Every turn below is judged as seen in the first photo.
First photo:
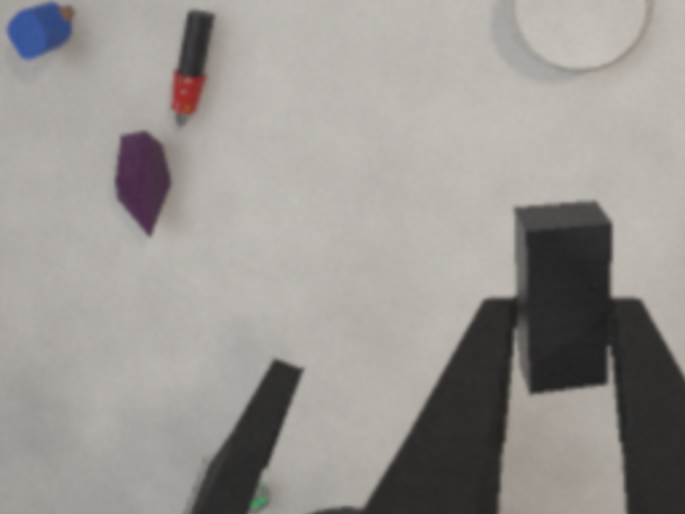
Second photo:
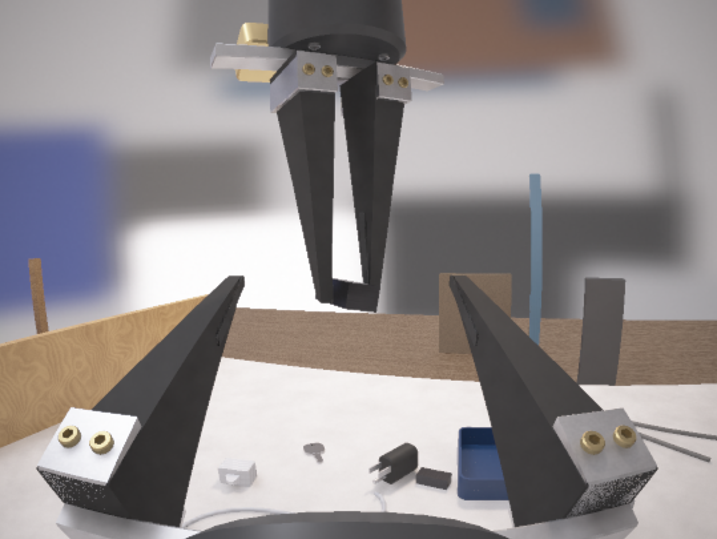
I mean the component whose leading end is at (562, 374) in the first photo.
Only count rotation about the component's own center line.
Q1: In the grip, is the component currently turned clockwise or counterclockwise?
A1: Counterclockwise
